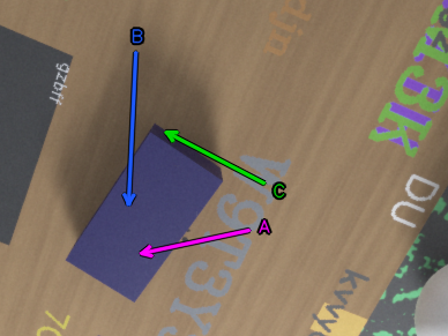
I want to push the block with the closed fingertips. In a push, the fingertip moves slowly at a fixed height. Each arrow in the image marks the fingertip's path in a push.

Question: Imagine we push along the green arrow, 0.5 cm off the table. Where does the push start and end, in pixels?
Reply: From (264, 183) to (166, 132)

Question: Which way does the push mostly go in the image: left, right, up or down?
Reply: left

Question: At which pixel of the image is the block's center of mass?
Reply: (144, 213)

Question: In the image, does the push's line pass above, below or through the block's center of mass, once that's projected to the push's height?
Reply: Above it

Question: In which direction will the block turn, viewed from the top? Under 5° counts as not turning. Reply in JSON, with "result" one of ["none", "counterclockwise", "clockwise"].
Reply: {"result": "counterclockwise"}
